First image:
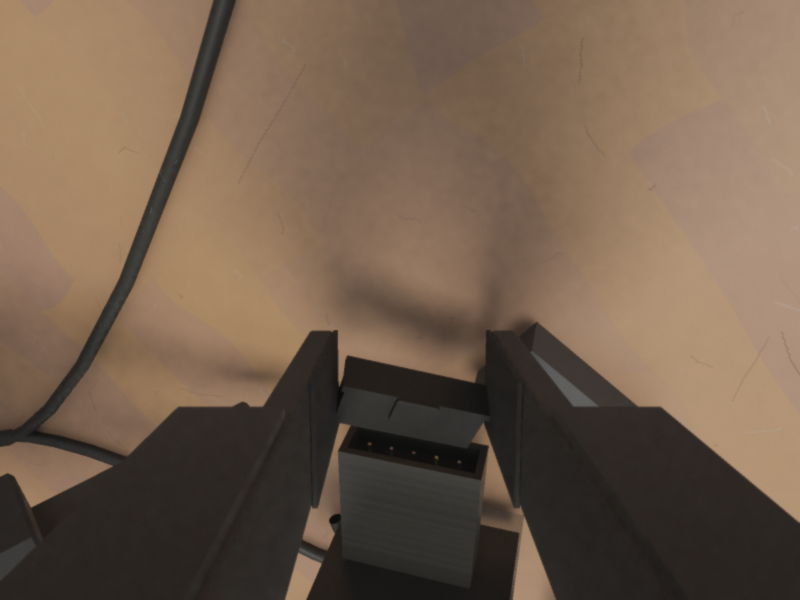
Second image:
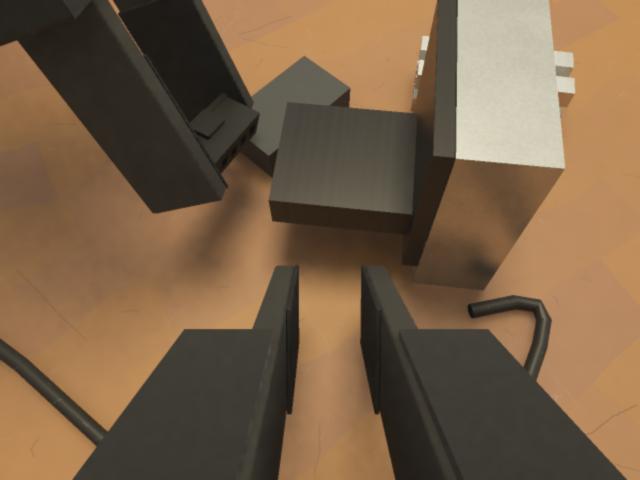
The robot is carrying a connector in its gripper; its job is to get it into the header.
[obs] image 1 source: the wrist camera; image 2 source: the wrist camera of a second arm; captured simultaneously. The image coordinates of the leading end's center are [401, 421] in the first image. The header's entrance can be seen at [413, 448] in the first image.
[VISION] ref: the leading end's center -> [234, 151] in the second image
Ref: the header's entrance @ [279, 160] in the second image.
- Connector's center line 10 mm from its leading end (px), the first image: [413, 396]
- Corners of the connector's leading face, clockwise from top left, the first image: [336, 393], [465, 420], [466, 449], [332, 422]
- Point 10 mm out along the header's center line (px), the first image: [414, 418]
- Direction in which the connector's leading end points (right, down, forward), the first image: [-0.28, 0.69, 0.67]
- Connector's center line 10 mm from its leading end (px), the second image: [205, 137]
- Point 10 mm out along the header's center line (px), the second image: [248, 157]
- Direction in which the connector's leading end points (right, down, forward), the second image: [0.89, 0.44, -0.07]
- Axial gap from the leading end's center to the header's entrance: 13.5 mm
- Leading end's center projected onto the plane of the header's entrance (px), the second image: [277, 155]
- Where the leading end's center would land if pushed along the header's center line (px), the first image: [400, 462]
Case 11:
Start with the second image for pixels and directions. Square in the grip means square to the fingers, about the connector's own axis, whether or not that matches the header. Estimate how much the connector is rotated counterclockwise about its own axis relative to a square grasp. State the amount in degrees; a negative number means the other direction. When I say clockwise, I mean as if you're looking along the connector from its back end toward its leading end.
-2
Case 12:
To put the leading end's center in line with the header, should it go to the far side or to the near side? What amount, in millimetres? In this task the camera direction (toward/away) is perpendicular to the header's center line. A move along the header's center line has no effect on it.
Far side, 5.8 mm
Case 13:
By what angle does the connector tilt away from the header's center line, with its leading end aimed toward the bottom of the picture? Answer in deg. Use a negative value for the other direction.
20
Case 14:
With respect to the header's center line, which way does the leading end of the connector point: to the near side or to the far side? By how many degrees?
Near side, 4 deg
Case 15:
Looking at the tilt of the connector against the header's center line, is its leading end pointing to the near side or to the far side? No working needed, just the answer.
Near side
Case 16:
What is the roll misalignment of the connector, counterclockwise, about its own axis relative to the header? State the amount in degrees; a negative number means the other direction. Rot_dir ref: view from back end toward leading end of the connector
15
